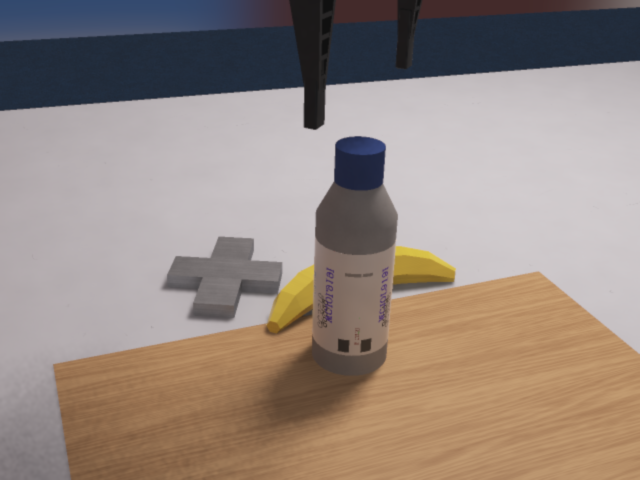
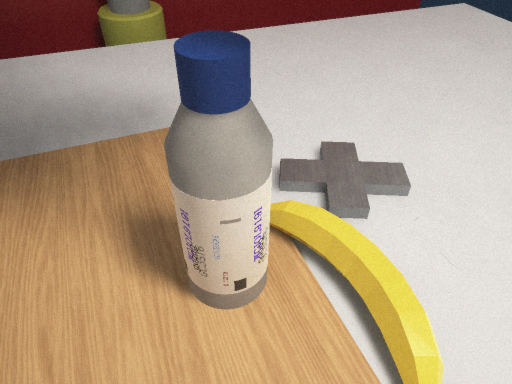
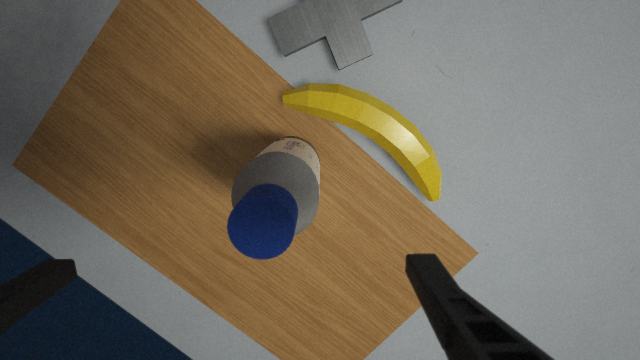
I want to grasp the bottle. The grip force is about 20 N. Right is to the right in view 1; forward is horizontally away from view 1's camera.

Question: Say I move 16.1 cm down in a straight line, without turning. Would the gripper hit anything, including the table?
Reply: Yes
